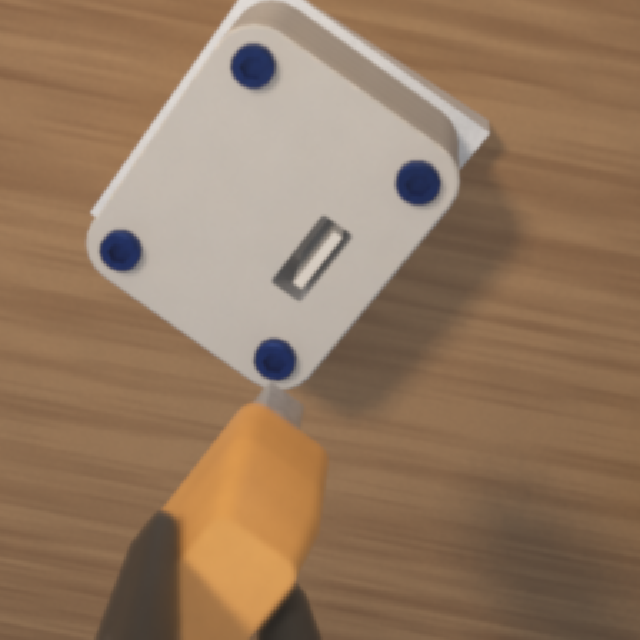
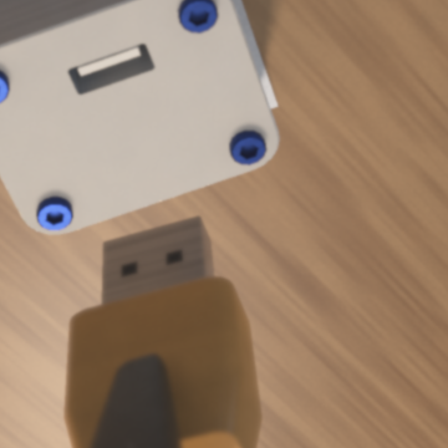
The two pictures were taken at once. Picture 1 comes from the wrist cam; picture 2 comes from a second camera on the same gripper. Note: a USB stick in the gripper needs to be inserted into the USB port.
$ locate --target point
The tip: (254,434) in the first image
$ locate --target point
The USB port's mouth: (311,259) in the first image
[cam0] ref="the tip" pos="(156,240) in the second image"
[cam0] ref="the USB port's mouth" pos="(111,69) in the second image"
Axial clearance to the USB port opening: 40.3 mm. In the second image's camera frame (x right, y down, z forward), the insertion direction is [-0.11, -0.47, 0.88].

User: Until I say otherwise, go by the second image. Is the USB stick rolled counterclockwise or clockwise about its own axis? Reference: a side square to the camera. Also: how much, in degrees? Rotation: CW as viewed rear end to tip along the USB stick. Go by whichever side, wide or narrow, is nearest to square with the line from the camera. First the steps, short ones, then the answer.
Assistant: Across its tip, its midline runs from (108,253) to (205,227)
Square to the camera, that would run from (105,242) to (208,238)
So it's rolled about 17° counterclockwise
Final answer: 17° counterclockwise
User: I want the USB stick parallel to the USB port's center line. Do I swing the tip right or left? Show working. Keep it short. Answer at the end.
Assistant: Tip at (156,240)
10 mm back along its center line: (159,306)
If it were straight, that would be at (166,302)
The difference has a component of 7.5 px left
At about 9.21 px/mm, that's 7.5 / 9.21 = 0.8 mm
Its rear end leans asin(0.8 / 10) = 5° that way, so its tip points right
Final answer: left
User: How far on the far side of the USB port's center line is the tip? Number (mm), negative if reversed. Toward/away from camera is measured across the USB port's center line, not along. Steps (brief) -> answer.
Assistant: The second image: tip at (156,240), USB port at (111,69)
The first image: tip at (254,434), USB port at (311,259)
Let g be the gap along the axis, d the offset away from the second image's camera, and s the offset to the right in the second image
s ≈ 2.8 mm
In the second image it looks 20.5 mm out along the axis: 0.53 g + 0.85 d - 0.01 s = 20.5
In the first image it looks 19.1 mm out along the axis: 0.41 g - 0.52 d + 0.75 s = 19.1
Solving: g = 40.3 mm, d = -1.0 mm
Final answer: -1.0
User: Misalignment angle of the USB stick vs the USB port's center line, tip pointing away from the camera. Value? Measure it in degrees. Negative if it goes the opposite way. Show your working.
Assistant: Tip at (156,240)
10 mm back along its center line: (159,306)
If it were straight, that would be at (166,302)
The difference has a component of 3.3 px farther from the camera
At about 6.81 px/mm, that's 3.3 / 6.81 = 0.5 mm
Its rear end leans asin(0.5 / 10) = 3° that way, so its tip points closer to the camera
Final answer: -3
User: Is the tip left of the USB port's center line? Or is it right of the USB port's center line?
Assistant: right
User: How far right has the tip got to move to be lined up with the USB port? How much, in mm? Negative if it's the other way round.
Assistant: -2.8
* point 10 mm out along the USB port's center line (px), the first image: (303,290)
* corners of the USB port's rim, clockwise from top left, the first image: (323,213), (354,235), (300,303), (270,281)
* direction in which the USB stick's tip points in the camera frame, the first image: [0.15, -0.18, 0.97]
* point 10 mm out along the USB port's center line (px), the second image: (116,106)
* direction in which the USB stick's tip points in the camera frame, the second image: [-0.03, -0.52, 0.85]
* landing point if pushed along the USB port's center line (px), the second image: (129,62)
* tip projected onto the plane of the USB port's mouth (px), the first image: (300,275)
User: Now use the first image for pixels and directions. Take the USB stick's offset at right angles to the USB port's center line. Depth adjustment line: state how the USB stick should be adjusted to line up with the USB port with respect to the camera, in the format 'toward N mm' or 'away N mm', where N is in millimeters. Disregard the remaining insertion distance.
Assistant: toward 2.8 mm
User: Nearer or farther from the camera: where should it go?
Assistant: nearer
